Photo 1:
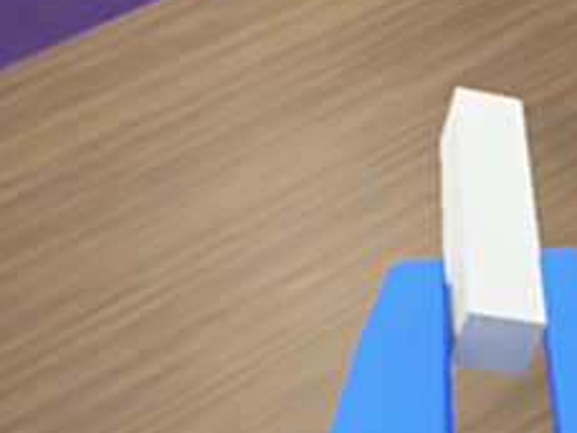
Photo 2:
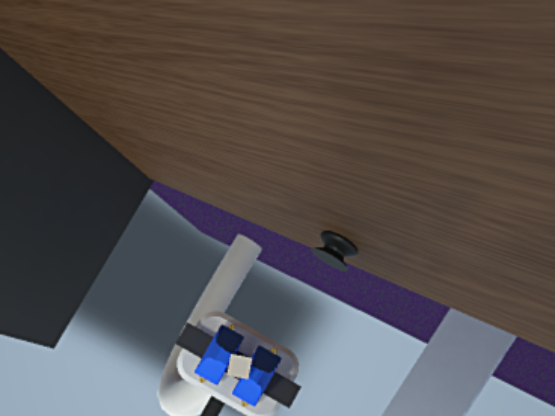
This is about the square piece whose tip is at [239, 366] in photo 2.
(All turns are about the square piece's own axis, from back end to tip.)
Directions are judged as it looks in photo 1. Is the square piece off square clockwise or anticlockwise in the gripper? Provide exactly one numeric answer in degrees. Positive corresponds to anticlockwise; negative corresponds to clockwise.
-18.8
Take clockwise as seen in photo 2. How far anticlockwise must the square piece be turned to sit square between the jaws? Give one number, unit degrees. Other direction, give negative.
-18.8
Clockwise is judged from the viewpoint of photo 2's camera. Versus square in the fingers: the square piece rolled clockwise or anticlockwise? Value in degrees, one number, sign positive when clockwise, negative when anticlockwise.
-18.8
